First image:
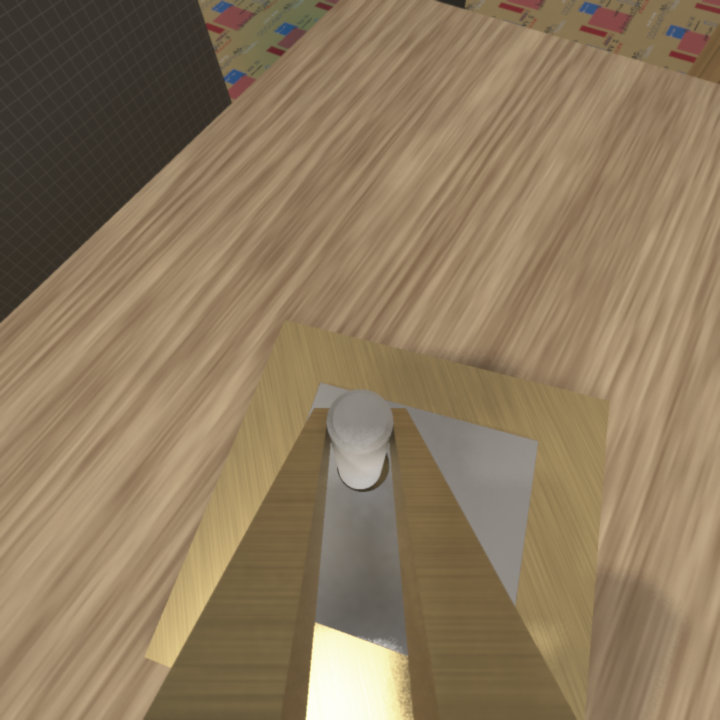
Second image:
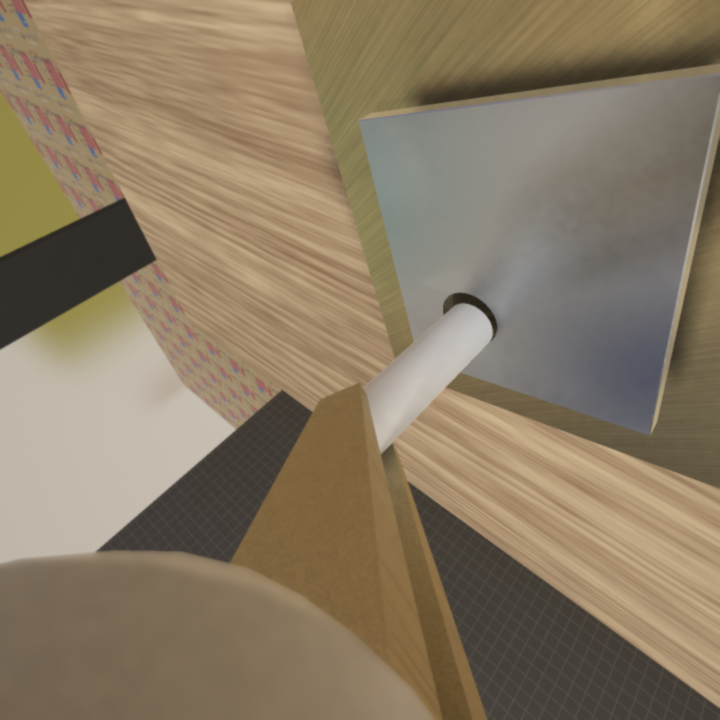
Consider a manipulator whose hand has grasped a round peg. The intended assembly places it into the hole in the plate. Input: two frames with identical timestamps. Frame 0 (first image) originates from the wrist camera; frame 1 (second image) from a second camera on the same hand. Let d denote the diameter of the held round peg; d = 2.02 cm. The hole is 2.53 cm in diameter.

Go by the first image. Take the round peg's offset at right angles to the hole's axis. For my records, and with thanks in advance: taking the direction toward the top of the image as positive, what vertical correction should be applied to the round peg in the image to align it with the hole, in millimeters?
+2 mm

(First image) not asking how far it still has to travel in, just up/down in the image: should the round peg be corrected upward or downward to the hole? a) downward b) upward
b

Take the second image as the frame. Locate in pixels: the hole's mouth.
(469, 319)

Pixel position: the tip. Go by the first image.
(359, 467)

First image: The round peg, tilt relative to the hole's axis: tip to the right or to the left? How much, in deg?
Left, 3°

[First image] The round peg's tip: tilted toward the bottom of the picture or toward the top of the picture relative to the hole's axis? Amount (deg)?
0°

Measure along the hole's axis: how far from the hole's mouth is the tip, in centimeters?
0.1 cm

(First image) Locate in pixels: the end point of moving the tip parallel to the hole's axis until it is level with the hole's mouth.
(360, 467)

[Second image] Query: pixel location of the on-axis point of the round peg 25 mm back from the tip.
(436, 357)

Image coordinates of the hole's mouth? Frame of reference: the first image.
(363, 464)

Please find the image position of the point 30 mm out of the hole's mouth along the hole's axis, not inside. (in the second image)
(426, 363)

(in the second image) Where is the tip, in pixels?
(472, 322)

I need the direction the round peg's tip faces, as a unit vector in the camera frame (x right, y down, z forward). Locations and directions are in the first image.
[0.00, 0.40, 0.92]

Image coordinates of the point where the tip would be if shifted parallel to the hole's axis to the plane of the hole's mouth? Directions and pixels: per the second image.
(473, 321)
